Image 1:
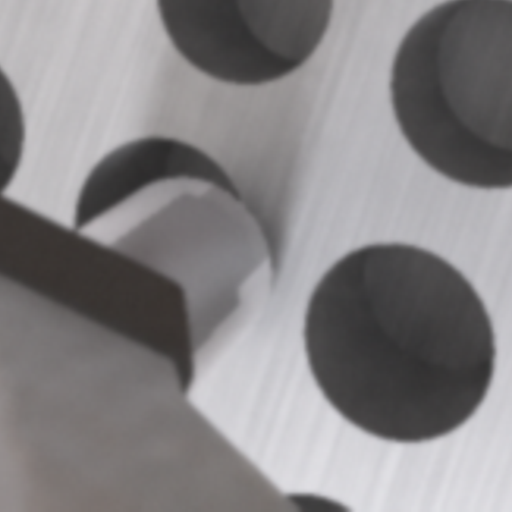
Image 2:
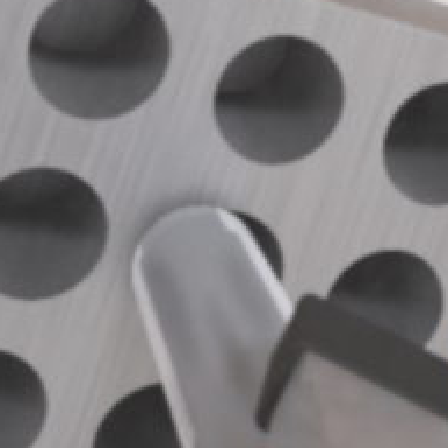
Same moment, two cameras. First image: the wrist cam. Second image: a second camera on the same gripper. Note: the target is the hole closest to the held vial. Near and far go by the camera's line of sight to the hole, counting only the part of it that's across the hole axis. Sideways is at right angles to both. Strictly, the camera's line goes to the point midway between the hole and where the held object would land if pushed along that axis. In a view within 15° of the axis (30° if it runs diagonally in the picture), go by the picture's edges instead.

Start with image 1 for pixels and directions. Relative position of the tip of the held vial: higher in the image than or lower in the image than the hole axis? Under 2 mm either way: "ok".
lower
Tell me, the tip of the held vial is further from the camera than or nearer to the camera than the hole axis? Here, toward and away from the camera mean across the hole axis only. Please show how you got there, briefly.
Image 1: tip at (189, 263), hole at (159, 230)
Image 2: tip at (194, 264), hole at (218, 273)
Let g be the gap along the axis, d the offset away from image 1's camera, and s the offset downward in image 1
s ≈ 4.7 mm
In image 1 it looks -1.3 mm out along the axis: 0.32 g + 0.95 d - 0.03 s = -1.3
In image 2 it looks -2.8 mm out along the axis: 0.46 g - 0.15 d - 0.87 s = -2.8
Solving: g = 2.2 mm, d = -1.9 mm
Final answer: nearer
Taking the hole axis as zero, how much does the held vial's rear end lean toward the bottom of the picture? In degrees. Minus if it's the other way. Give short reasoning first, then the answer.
Tip at (189, 263)
10 mm back along its center line: (164, 284)
If it were straight, that would be at (163, 279)
The difference has a component of 5.1 px toward the bottom of the picture
At about 9.95 px/mm, that's 5.1 / 9.95 = 0.5 mm
Its rear end leans asin(0.5 / 10) = 3° that way, so its tip points toward the top of the picture
Final answer: 3
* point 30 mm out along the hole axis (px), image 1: (71, 276)
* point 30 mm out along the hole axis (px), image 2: (262, 371)
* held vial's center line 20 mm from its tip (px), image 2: (218, 319)
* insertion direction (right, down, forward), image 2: [-0.29, -0.17, 0.94]
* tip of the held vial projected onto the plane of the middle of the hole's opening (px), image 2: (191, 258)
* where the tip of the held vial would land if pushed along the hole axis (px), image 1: (194, 260)
